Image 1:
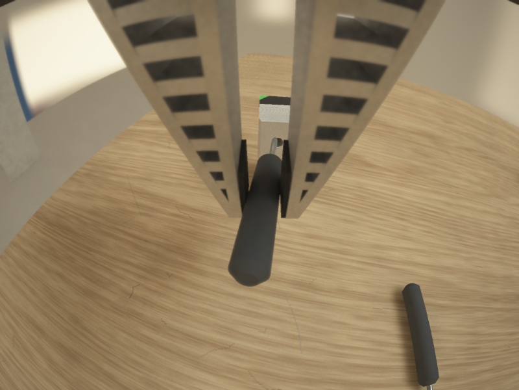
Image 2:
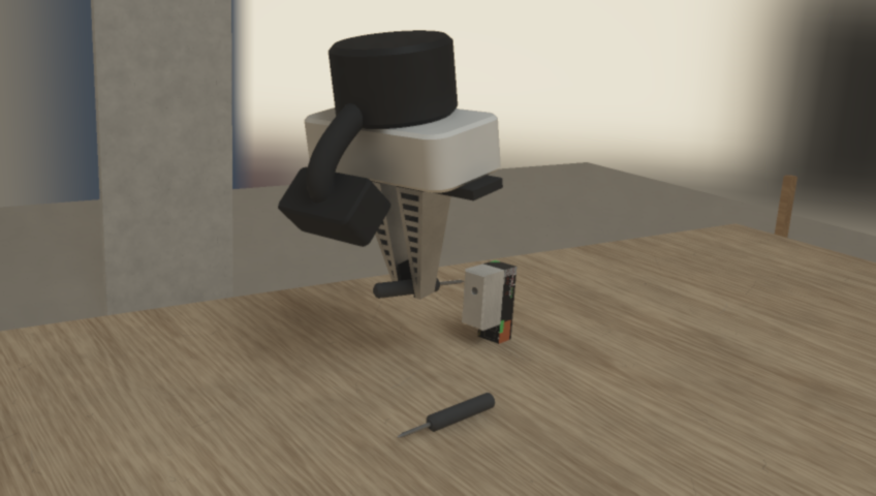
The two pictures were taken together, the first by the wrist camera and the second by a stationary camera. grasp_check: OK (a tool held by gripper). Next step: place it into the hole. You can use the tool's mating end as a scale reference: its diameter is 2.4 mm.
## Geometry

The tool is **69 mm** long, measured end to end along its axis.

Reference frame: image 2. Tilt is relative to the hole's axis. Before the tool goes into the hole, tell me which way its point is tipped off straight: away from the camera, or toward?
Toward
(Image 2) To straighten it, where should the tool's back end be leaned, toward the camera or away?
It should be leaned toward the camera.
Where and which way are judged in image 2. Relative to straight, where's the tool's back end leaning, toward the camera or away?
It's leaning away from the camera.
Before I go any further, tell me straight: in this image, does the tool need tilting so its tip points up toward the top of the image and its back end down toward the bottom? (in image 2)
Yes
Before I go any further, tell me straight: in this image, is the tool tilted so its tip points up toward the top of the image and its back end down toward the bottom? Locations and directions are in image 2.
No
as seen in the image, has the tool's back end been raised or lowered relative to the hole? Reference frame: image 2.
it's been raised.
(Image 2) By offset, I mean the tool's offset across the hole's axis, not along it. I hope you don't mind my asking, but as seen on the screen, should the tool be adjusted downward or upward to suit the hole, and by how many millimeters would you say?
Downward, 7.6 mm
